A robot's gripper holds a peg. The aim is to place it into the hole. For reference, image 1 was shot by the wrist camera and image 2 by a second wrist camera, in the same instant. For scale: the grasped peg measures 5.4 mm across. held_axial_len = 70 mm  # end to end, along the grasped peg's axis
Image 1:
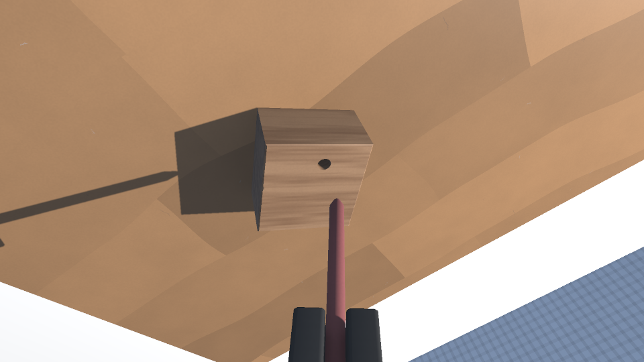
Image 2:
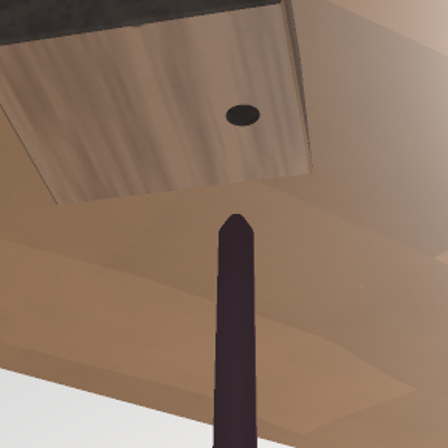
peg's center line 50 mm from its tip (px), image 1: (335, 319)
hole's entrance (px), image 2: (242, 115)
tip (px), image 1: (336, 201)
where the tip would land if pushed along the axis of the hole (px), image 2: (231, 118)
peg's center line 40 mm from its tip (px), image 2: (235, 437)
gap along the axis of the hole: 20 mm
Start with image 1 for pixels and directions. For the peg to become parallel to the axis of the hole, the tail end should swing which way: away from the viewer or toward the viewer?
away
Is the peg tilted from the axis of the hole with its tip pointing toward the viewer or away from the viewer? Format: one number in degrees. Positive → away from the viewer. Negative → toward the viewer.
7
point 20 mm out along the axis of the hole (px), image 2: (248, 216)
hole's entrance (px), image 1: (324, 164)
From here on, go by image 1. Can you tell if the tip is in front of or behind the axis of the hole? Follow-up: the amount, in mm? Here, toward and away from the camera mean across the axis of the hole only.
behind, 2 mm
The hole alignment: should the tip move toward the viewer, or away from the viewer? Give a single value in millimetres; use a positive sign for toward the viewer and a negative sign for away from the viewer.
2
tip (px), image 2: (236, 219)
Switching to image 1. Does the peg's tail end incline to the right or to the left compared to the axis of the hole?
left
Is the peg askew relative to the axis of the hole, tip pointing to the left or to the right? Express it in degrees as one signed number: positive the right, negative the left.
14
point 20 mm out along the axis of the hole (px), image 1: (336, 196)
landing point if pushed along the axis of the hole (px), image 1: (324, 168)
